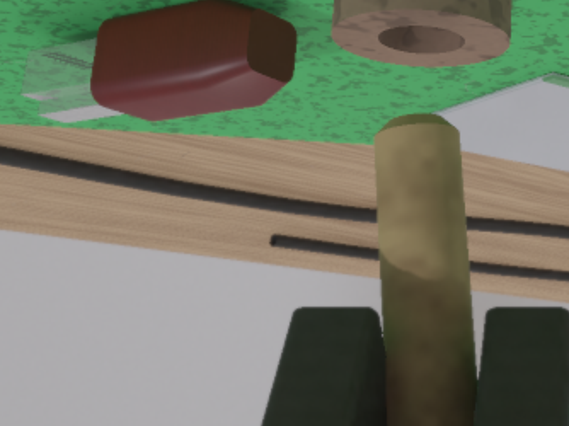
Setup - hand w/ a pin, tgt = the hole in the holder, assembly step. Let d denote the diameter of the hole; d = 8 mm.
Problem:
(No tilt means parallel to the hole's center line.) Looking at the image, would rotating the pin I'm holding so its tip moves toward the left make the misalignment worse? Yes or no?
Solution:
Yes

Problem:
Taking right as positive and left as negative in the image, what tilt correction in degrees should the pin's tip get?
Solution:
6°

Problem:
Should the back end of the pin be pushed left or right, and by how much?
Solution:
Left, 6°
